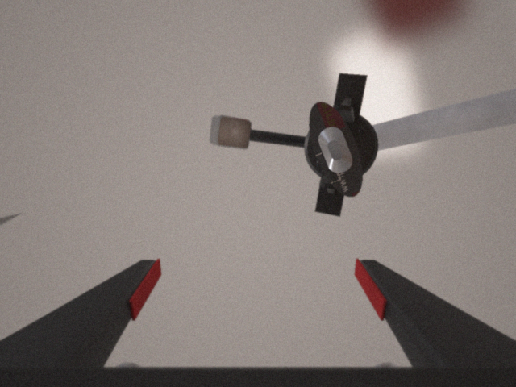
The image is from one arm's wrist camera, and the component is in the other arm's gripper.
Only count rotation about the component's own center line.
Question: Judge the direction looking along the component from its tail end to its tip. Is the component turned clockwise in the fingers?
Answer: Yes
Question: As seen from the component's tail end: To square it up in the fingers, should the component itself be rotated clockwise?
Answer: No
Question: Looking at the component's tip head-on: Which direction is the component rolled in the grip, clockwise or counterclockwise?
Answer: Counterclockwise
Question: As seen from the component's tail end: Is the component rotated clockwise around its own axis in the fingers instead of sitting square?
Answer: Yes
